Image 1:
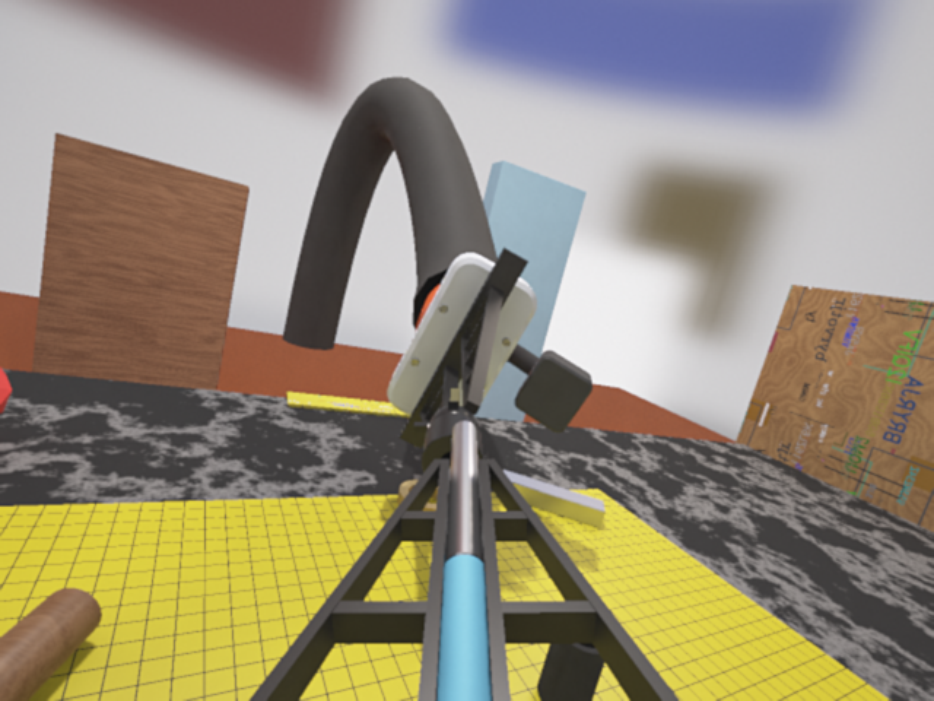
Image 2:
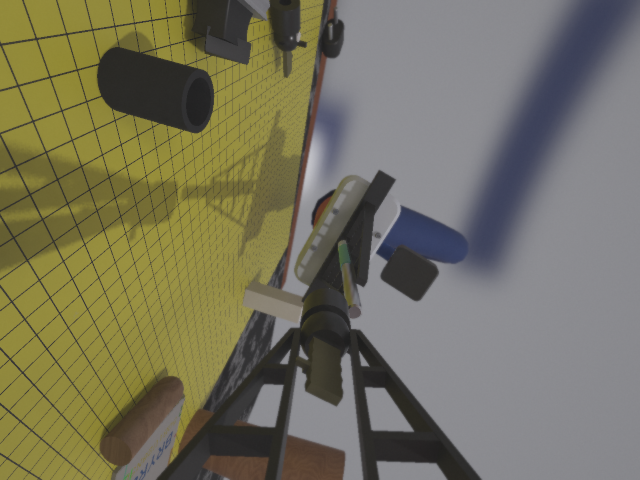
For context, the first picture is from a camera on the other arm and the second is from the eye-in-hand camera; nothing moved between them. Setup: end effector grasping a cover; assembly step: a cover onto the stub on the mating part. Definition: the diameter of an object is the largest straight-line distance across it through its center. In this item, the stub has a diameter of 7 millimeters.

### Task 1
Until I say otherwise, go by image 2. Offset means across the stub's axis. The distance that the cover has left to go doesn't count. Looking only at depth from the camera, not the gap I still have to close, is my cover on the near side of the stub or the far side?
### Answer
It's on the near side.
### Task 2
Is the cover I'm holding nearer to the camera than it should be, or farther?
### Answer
It's nearer than it should be.
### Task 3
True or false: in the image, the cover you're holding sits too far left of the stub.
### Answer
True
